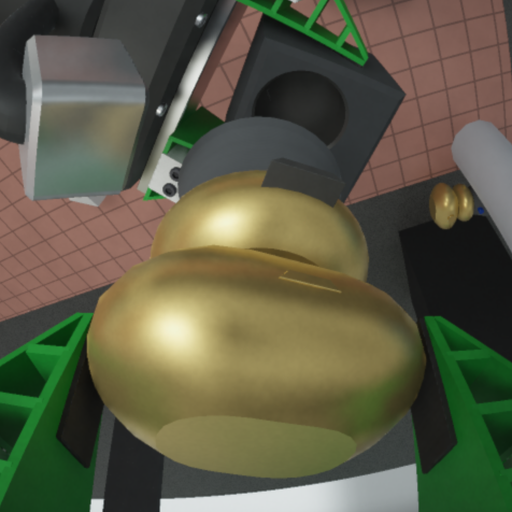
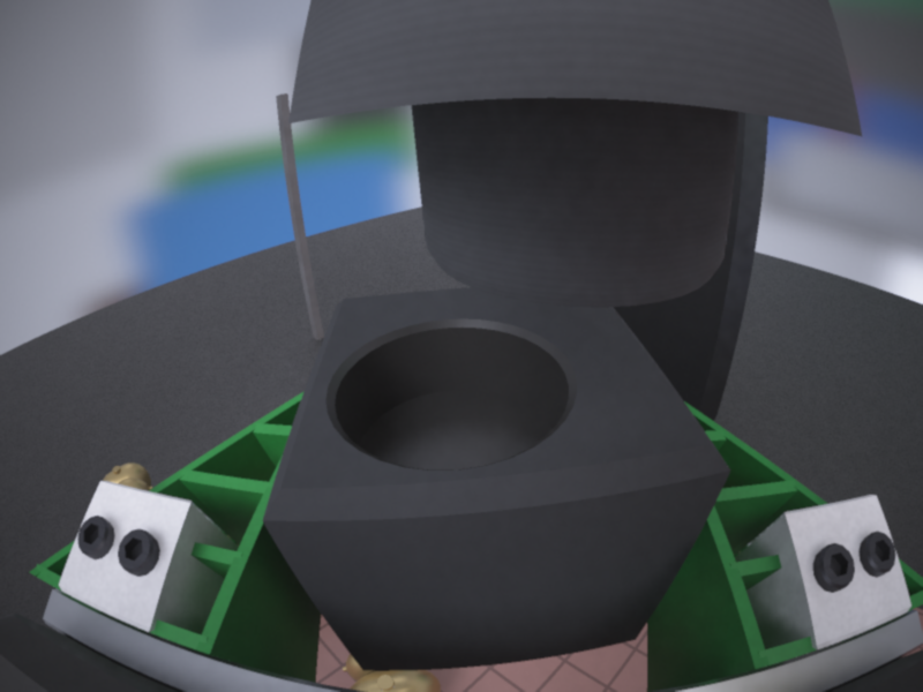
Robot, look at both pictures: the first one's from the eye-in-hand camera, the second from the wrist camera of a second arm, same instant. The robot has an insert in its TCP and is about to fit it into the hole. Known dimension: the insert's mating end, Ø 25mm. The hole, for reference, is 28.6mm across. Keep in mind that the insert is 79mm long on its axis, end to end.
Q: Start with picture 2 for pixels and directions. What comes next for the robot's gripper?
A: Move the insert 12.6 mm to the left and 7.5 mm away from the viewer. Then guide it straight in.
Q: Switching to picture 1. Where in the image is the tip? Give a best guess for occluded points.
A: (259, 168)
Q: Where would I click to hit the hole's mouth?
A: (300, 116)
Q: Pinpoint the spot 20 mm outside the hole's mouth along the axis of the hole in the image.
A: (306, 146)
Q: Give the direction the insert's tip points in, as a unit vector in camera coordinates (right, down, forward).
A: [0.04, -0.67, 0.74]
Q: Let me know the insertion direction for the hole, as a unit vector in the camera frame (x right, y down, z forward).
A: [0.05, -0.69, 0.72]
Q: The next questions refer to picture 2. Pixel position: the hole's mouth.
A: (450, 378)
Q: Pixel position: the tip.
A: (575, 244)
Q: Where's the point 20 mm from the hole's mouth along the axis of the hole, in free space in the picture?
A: (436, 214)
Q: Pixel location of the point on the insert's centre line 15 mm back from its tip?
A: (573, 65)
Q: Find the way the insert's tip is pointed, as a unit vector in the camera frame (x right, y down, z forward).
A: [0.07, 0.85, 0.52]
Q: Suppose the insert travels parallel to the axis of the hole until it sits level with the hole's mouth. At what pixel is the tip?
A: (562, 418)
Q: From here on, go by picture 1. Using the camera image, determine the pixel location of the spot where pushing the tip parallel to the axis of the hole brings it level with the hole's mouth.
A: (259, 137)
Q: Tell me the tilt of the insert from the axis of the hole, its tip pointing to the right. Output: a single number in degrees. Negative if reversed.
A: 0
